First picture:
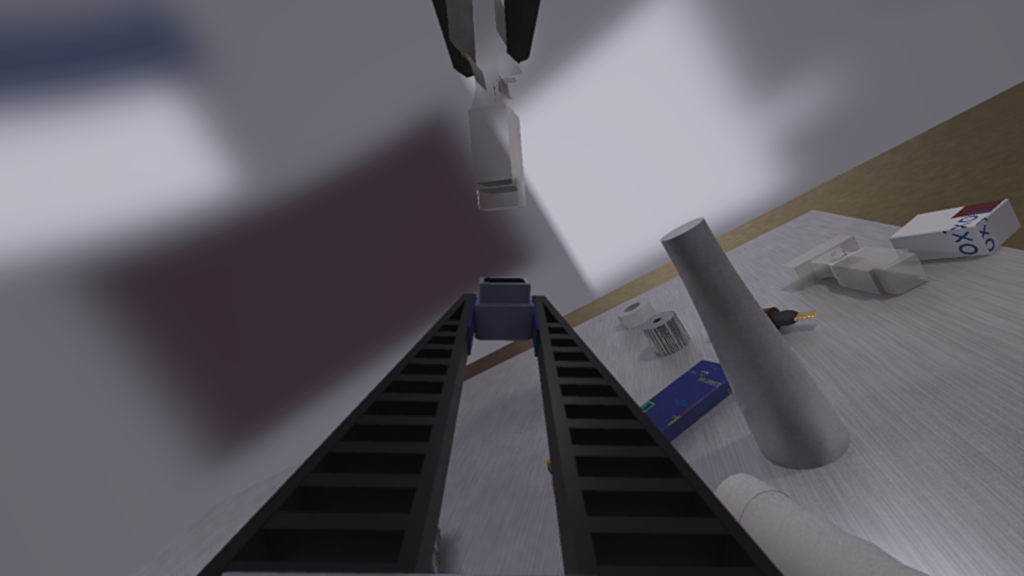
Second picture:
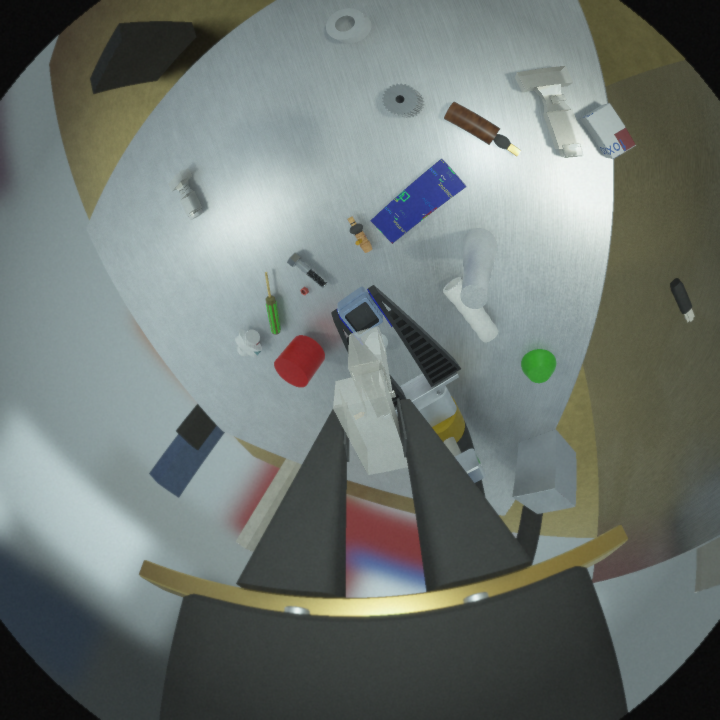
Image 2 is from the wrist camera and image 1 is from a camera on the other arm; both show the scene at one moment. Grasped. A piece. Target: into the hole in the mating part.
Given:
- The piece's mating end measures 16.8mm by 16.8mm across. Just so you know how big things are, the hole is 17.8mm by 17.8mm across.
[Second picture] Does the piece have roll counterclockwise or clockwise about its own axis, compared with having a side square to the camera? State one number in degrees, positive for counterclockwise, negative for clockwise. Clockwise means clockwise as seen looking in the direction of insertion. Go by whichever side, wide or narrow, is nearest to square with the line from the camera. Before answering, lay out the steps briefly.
Across its leading end, its midline runs from (354, 345) to (381, 337)
Square to the camera, that would run from (354, 342) to (382, 340)
So it's rolled about 12° counterclockwise
So: 12
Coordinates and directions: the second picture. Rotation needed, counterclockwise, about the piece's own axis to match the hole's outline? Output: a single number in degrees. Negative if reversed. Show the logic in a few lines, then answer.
Across its leading end, its midline runs from (354, 345) to (381, 337)
Matched to the hole, that would run from (356, 348) to (379, 334)
So it's rolled about 17° clockwise
So: 17
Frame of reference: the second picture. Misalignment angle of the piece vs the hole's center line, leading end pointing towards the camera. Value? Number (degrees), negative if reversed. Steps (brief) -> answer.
Leading end at (368, 341)
50 mm back along its center line: (372, 399)
If it were straight, that would be at (383, 394)
The difference has a component of 2.5 px farther from the camera
At about 1.83 px/mm, that's 2.5 / 1.83 = 1.4 mm
Its tail end leans asin(1.4 / 50) = 2° that way, so its leading end points closer to the camera
So: 2
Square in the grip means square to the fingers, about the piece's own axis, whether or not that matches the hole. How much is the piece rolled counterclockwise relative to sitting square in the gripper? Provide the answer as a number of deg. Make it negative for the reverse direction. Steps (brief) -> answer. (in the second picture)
Across its leading end, its midline runs from (354, 345) to (381, 337)
Square in the fingers, that would run from (354, 342) to (382, 340)
So it's rolled about 12° counterclockwise
So: 12
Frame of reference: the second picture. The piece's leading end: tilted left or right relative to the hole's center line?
Right
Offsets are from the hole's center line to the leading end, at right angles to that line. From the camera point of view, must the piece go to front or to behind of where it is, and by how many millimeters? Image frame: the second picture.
To front, 1.9 mm
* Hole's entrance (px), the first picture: (504, 280)
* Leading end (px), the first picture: (503, 208)
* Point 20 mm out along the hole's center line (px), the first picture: (504, 234)
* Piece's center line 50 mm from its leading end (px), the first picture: (492, 82)
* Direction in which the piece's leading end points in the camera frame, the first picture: [0.08, 0.99, 0.14]
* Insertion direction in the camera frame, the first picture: [-0.02, 0.99, 0.14]
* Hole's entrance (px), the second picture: (362, 318)
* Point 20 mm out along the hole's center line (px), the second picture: (365, 330)
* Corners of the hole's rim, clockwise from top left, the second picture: (343, 316), (365, 300), (380, 321), (358, 335)
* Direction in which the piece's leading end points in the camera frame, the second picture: [-0.01, -0.55, 0.84]
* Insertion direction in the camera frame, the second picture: [-0.10, -0.50, 0.86]
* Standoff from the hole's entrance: 30.8 mm
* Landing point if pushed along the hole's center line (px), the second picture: (362, 321)
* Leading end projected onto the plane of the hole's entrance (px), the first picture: (502, 280)
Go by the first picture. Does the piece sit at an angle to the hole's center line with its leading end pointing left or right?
Right
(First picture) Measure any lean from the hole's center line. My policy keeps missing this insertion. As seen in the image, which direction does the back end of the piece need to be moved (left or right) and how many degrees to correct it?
Right, 6 degrees
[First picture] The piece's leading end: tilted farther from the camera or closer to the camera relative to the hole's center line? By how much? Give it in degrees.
0°
